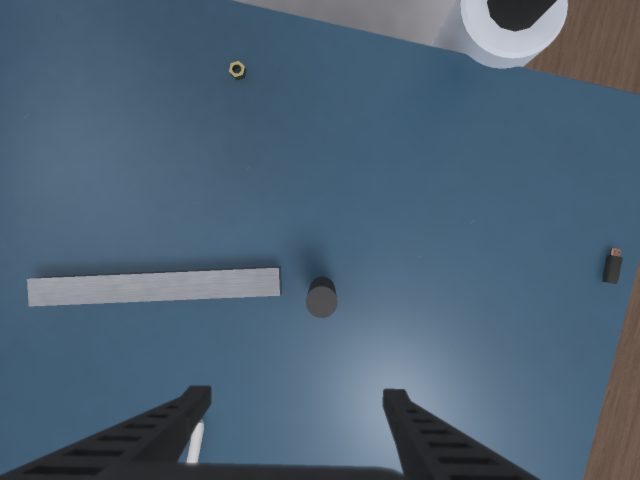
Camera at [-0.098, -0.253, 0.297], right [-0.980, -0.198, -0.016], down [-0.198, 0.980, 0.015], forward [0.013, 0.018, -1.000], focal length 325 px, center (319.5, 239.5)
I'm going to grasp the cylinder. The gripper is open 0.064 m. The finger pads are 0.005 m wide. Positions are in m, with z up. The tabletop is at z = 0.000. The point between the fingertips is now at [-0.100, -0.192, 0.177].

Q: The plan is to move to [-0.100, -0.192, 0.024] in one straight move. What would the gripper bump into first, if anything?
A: Nothing
